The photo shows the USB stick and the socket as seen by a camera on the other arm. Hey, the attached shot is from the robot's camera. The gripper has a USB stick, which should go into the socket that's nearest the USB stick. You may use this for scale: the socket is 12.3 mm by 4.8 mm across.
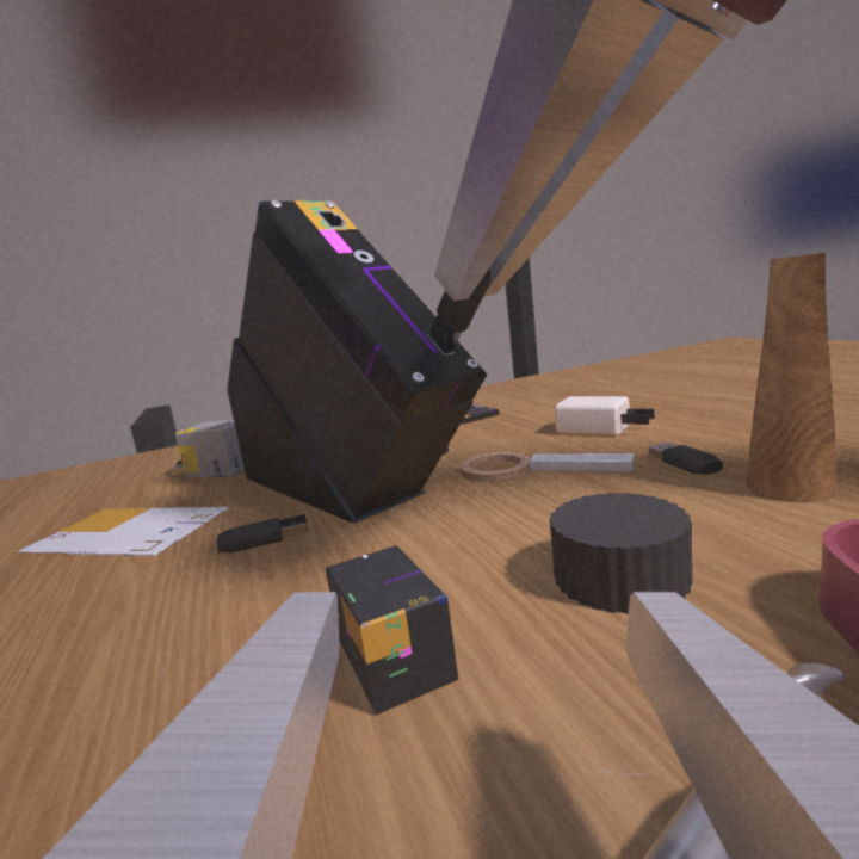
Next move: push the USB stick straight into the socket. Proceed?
Yes. It's lined up and straight, so push it straight in.
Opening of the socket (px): (440, 343)
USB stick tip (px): (440, 343)
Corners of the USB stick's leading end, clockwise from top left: (427, 334), (435, 333), (452, 352), (444, 354)
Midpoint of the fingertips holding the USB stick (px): (463, 288)
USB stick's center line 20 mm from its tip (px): (458, 304)
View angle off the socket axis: 56°
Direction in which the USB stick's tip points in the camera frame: [-0.34, 0.65, 0.68]
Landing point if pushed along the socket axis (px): (440, 343)
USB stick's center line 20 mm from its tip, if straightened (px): (458, 304)
